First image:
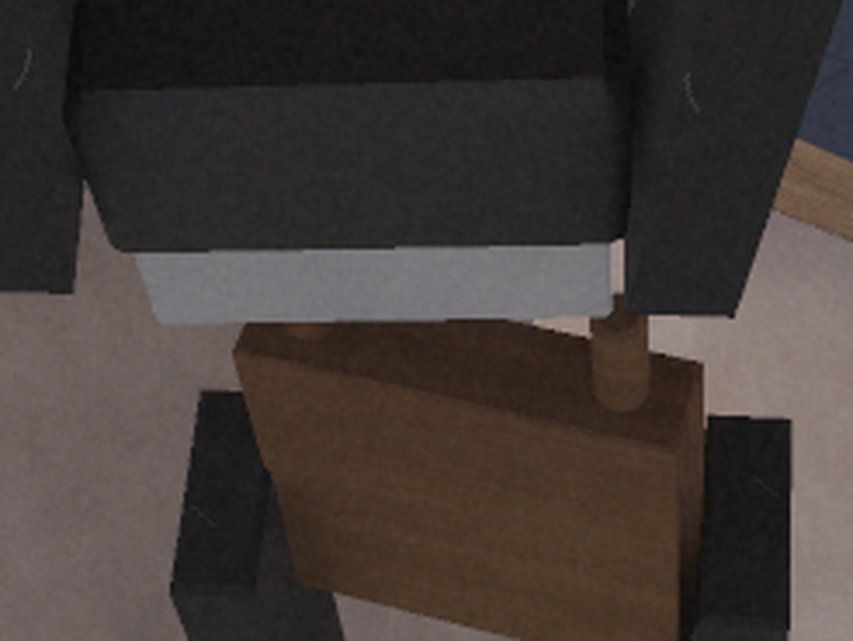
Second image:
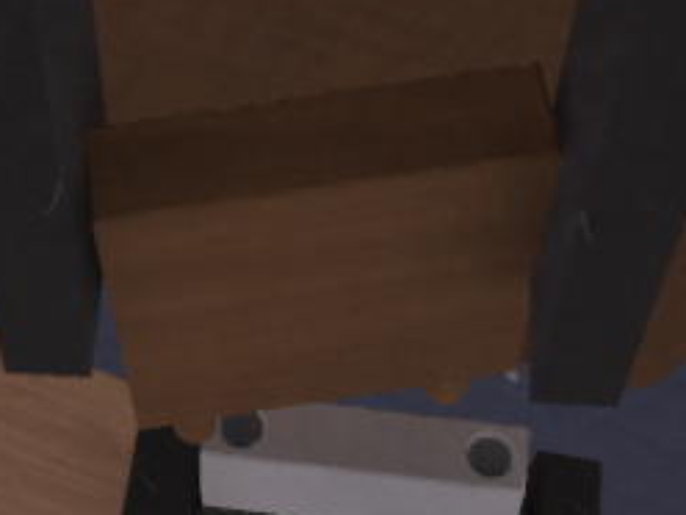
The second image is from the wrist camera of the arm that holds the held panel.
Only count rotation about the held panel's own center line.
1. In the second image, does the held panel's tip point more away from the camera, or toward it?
Away
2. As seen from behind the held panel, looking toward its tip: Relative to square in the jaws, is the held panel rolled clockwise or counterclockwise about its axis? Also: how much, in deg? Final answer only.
Counterclockwise, 12 deg
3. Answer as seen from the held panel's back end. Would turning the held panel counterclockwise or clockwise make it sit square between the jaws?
Clockwise
